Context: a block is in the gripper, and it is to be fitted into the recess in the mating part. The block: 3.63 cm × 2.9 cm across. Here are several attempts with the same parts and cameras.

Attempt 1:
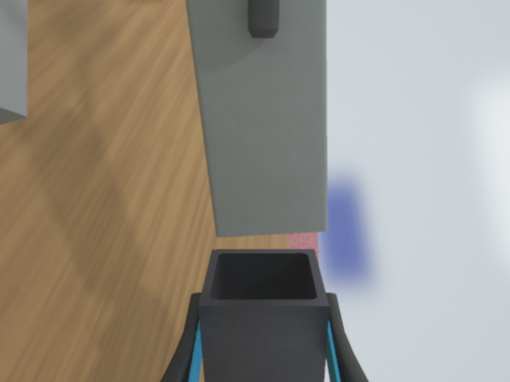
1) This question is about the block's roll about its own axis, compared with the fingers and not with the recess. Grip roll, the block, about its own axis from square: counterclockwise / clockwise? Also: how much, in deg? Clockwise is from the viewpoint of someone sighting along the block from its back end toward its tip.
0°
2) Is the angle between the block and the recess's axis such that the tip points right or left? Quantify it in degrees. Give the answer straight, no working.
Right, 3°
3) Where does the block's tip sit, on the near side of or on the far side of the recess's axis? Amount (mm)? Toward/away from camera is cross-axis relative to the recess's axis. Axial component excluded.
Near side, 0.6 mm
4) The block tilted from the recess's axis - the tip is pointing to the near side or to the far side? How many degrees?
Far side, 1°

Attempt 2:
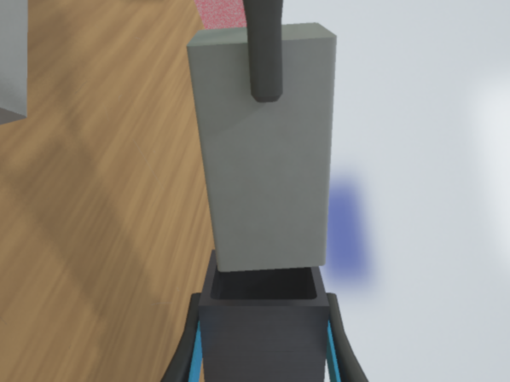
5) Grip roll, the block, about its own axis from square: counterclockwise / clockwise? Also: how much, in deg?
Counterclockwise, 2°
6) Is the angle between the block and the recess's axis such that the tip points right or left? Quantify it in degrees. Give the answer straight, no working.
Right, 2°
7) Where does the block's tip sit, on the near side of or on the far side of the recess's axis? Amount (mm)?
Near side, 0.7 mm
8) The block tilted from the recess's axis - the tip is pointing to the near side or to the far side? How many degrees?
Far side, 10°
